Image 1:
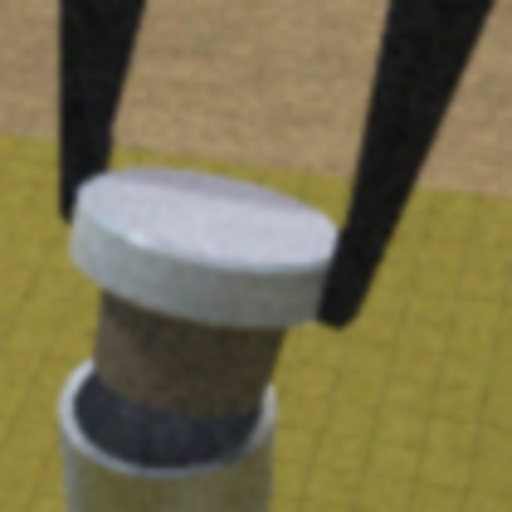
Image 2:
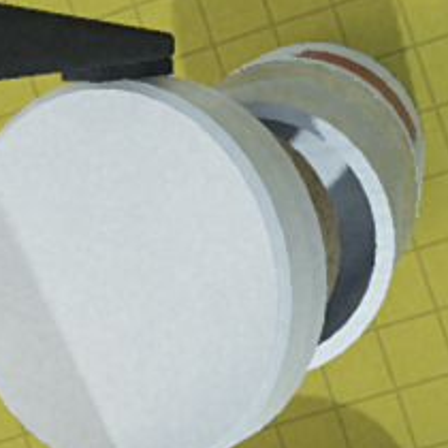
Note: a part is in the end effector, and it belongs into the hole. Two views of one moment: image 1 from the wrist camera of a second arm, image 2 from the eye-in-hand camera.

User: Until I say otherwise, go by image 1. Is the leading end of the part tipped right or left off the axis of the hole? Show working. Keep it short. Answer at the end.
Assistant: Leading end at (179, 377)
20 mm back along its center line: (205, 257)
If it were straight, that would be at (178, 272)
The difference has a component of 27.5 px right
At about 6.71 px/mm, that's 27.5 / 6.71 = 4.1 mm
Its rear end leans asin(4.1 / 20) = 12° that way, so its leading end points left
Final answer: left
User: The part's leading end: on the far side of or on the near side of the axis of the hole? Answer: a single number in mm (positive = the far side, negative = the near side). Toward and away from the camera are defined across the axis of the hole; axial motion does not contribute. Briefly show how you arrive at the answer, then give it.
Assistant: Image 1: leading end at (179, 377), hole at (167, 404)
Image 2: leading end at (234, 237), hole at (253, 240)
Let g be the gap along the axis, d the offset away from image 1's camera, and s the offset to the right in image 1
s ≈ 1.9 mm
In image 1 it looks 4.2 mm out along the axis: 0.76 g + 0.65 d = 4.2
In image 2 it looks 1.1 mm out along the axis: 0.24 g + 0.9 d - 0.37 s = 1.1
Solving: g = 4.9 mm, d = 0.7 mm
Final answer: 0.7
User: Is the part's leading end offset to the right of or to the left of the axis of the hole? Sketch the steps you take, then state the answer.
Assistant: Leading end at (179, 377), hole at (167, 404)
Gap along the axis ≈ 4.9 mm
Pushed straight in, it lands at (179, 401)
Its miss has a component of 12.1 px right
Scale that way ≈ 6.35 px/mm
Offset = 12.1 / 6.35 = 1.9 mm
Final answer: right
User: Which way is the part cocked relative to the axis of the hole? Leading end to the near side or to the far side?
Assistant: near side
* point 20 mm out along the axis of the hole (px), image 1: (166, 302)
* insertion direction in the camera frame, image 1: [0.03, 0.70, 0.71]
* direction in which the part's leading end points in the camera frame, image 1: [-0.18, 0.86, 0.48]
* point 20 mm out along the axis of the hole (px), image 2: (228, 277)
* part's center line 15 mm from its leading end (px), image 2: (168, 259)
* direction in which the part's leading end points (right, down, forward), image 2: [0.48, 0.00, 0.88]
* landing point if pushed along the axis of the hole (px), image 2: (240, 229)
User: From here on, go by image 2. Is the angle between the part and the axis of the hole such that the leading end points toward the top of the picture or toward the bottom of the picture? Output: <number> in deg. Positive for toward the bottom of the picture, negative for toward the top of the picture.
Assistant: 1
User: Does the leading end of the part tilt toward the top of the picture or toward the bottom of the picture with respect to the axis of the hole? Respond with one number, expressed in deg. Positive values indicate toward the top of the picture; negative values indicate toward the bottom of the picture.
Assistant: -1
